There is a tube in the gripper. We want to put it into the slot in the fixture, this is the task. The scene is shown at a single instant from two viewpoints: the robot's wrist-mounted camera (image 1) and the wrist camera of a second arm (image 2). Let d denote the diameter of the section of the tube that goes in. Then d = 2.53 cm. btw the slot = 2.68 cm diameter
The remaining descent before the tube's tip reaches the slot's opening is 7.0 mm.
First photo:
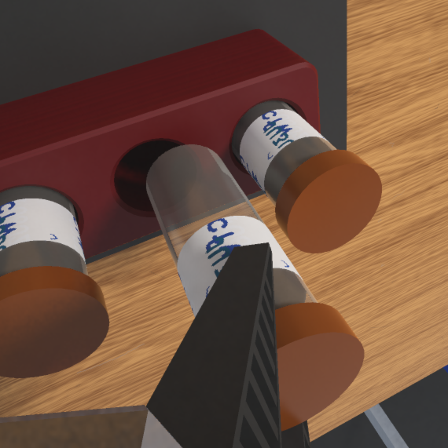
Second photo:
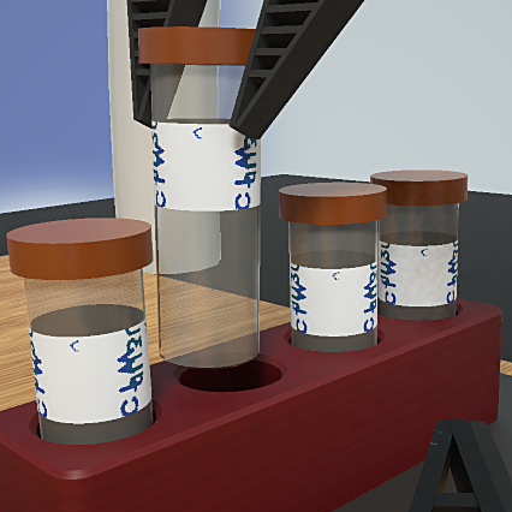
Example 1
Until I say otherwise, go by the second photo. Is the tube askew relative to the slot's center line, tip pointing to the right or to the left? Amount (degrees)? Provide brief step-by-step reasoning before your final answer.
Tip at [209, 354]
50 mm back along its center line: [207, 153]
If it were straight, that would be at [199, 153]
The difference has a component of 7.9 px to the right
At about 4.25 px/mm, that's 7.9 / 4.25 = 1.9 mm
Its tail end leans asin(1.9 / 50) = 2° that way, so its tip points to the left
Answer: 2° left

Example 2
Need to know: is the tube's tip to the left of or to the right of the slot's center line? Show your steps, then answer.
Tip at [209, 354], slot at [230, 370]
Gap along the axis ≈ 7.0 mm
Pushed straight in, it lands at [210, 380]
Its miss has a component of 20.2 px to the left
Scale that way ≈ 3.89 px/mm
Offset = 20.2 / 3.89 = 5.2 mm
Answer: left

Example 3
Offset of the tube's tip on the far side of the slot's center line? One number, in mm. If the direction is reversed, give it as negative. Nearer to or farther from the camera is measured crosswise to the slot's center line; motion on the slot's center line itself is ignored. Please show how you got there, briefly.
The second photo: tip at [209, 354], slot at [230, 370]
The first photo: tip at [186, 179], slot at [158, 179]
Let g be the gap along the axis, d the offset away from the second photo's camera, and s the offset to the right in the second photo
s ≈ -5.2 mm
In the second photo it looks 4.5 mm out along the axis: 0.94 g + 0.34 d = 4.5
In the first photo it looks 7.9 mm across the axis (right is positive): -0.69 d - 0.73 s = 7.9
Solving: g = 6.9 mm, d = -5.9 mm
Answer: -5.9
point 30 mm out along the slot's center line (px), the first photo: [185, 236]
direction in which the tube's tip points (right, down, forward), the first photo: [-0.40, -0.58, 0.71]
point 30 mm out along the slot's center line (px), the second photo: [225, 258]
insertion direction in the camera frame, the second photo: [0.02, 0.97, 0.25]
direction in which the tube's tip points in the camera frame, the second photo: [-0.01, 0.97, 0.25]
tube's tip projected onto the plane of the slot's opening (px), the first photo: [179, 168]

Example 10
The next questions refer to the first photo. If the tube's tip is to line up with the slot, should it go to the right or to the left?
left

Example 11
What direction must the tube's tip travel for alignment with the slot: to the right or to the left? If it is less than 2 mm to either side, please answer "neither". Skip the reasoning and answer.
left
